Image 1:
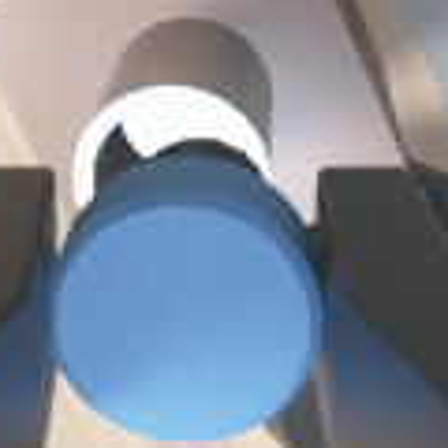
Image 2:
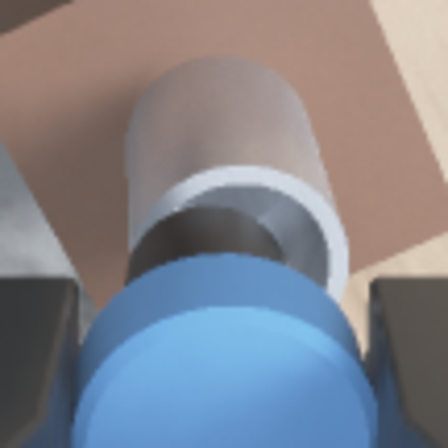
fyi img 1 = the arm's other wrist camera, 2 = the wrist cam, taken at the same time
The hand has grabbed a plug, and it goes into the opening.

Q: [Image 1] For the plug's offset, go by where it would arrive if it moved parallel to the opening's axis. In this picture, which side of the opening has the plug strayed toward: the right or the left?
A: It has strayed toward the right.
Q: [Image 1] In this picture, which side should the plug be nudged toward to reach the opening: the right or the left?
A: It should be nudged toward the left.
